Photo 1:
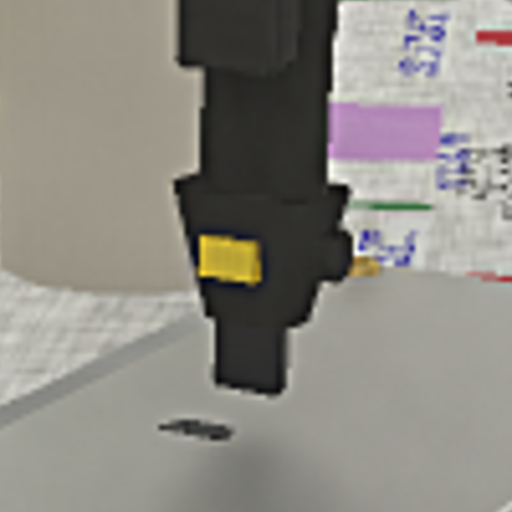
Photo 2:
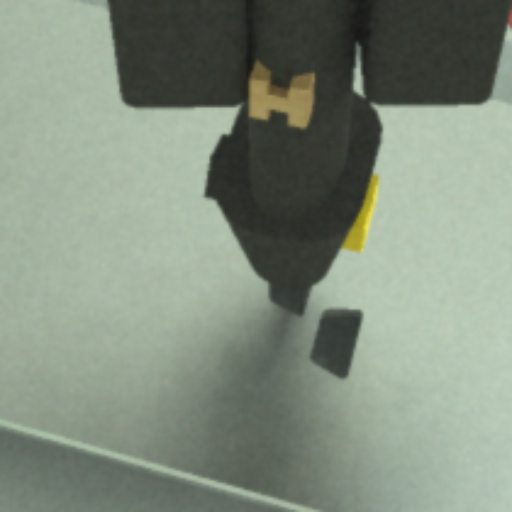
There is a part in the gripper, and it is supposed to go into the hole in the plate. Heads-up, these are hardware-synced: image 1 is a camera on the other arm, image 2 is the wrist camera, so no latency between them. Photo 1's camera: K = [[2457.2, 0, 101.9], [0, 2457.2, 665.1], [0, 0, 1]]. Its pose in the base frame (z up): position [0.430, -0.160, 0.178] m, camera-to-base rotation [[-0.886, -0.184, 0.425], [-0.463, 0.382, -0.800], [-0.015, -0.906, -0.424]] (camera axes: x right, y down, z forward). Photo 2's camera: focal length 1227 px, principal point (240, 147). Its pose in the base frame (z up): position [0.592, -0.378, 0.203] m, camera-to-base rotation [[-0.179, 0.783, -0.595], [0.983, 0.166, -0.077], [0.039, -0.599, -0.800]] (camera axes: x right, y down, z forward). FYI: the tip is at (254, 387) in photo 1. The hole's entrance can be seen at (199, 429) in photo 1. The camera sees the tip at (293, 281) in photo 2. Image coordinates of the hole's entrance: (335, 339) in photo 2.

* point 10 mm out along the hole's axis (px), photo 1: (200, 334)
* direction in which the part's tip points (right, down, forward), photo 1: [-0.01, 0.92, 0.38]
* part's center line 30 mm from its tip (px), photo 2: (302, 85)
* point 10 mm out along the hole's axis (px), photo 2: (346, 288)
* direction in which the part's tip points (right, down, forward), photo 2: [0.01, 0.61, 0.79]
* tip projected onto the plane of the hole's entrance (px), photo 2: (291, 298)
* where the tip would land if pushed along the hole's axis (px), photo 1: (253, 419)

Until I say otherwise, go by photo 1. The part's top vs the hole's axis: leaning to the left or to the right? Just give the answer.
right

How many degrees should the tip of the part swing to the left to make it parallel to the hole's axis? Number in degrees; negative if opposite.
-2

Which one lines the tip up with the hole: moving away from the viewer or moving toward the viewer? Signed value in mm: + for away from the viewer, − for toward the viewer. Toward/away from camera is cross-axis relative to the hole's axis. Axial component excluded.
-3.1

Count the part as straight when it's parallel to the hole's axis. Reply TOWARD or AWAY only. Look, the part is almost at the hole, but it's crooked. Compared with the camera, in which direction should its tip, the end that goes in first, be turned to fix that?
AWAY

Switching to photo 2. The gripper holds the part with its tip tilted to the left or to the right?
The tip is tilted to the right.
